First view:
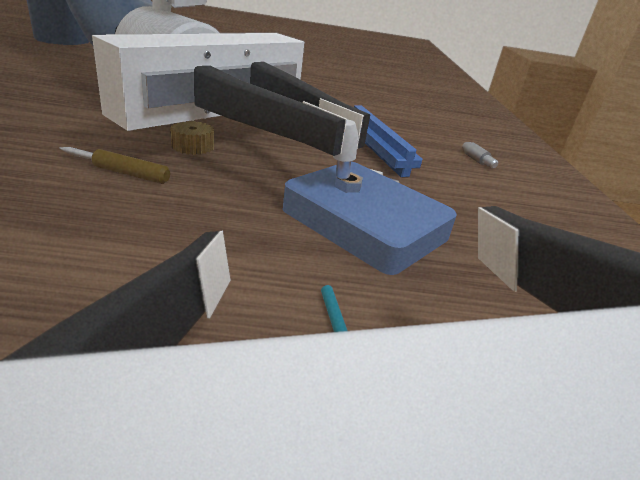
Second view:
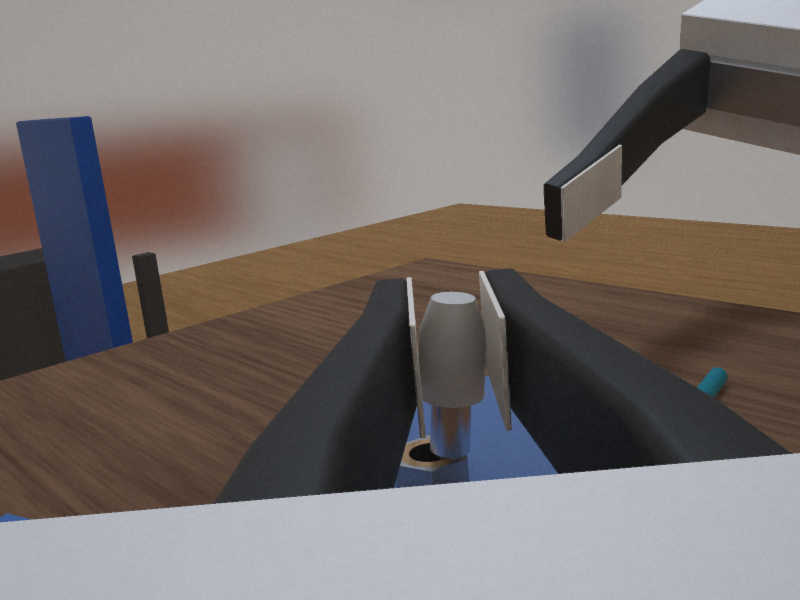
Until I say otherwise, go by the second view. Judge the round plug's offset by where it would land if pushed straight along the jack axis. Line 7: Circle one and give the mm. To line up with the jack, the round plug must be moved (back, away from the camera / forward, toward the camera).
Back, away from the camera, 2.4 mm
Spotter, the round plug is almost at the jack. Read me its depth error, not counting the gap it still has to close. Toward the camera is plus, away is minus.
+2.4 mm
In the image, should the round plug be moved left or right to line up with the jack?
Left
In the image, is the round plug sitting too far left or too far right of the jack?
Right
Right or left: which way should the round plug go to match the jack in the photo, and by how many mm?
Left, 4.3 mm
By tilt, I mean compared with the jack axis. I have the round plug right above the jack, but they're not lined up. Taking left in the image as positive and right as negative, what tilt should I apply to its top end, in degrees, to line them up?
5°
